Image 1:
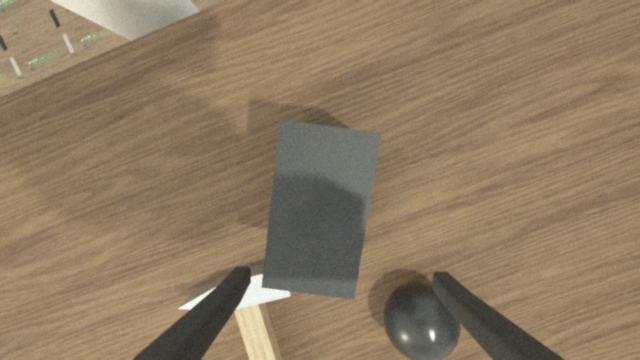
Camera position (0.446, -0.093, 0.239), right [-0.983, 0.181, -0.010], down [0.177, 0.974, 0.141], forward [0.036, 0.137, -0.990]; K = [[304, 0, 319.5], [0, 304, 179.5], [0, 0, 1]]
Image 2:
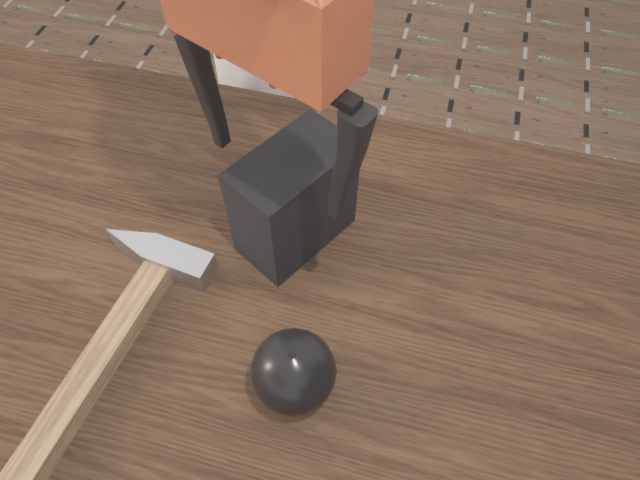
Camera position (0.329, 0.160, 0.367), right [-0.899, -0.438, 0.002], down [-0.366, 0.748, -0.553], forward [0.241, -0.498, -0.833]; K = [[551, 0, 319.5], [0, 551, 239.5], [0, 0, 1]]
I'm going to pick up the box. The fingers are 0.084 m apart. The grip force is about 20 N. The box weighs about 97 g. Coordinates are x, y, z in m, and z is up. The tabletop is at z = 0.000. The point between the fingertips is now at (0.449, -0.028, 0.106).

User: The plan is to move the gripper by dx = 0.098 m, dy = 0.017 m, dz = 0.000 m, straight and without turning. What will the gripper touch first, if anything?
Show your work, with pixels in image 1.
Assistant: Path of the gripper's tip: (341, 278) to (146, 344)
Height above the table: 0.106 m to 0.106 m
Nothing is in the way.
Answer: Nothing

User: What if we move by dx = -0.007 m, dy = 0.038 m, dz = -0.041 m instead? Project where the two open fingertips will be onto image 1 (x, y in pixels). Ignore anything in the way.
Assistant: (290, 301) and (427, 305)

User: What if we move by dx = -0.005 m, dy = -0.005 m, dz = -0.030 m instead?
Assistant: (270, 242) and (420, 245)

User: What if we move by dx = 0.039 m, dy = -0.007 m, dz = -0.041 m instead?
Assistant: (201, 245) and (341, 248)

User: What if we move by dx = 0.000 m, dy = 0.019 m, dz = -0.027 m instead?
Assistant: (269, 285) and (419, 289)

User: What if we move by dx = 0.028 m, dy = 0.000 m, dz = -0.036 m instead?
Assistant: (219, 256) and (362, 259)

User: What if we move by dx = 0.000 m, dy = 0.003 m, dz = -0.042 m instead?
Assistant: (268, 248) and (407, 251)

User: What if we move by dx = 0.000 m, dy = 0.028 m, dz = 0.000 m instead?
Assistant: (263, 330) and (439, 335)

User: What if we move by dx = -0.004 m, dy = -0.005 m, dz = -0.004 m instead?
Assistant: (258, 261) and (435, 266)
